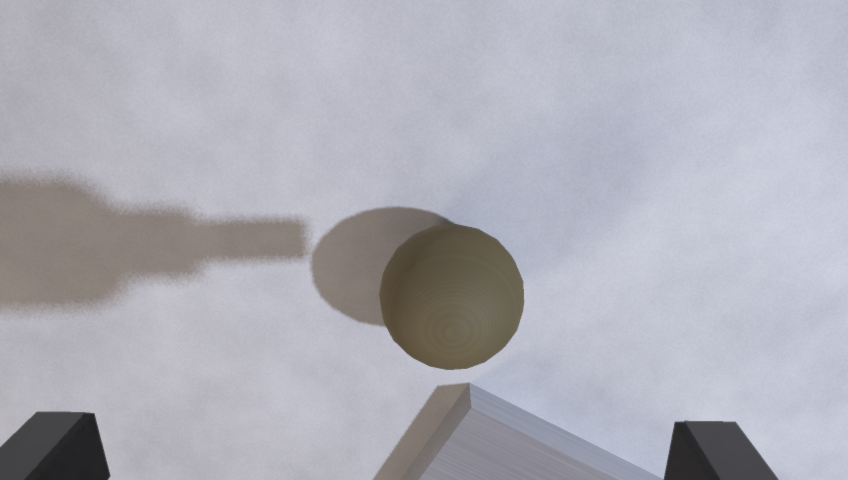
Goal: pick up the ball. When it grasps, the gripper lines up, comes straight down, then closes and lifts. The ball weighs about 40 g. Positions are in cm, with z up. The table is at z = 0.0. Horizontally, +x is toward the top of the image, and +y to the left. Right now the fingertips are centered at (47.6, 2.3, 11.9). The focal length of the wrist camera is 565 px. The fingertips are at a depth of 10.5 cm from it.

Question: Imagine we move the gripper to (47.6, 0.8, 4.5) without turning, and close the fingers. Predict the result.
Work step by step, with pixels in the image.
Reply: Open fingertips: (282, 280) and (625, 283)
Their height above the table: 4.5 cm
Way in: clear.
The fingers overlap it by 0.4 cm from their tips.
They meet a corner or a slope.
That's too steep for friction to hold.
Answer: It slips out of the fingers as they lift.
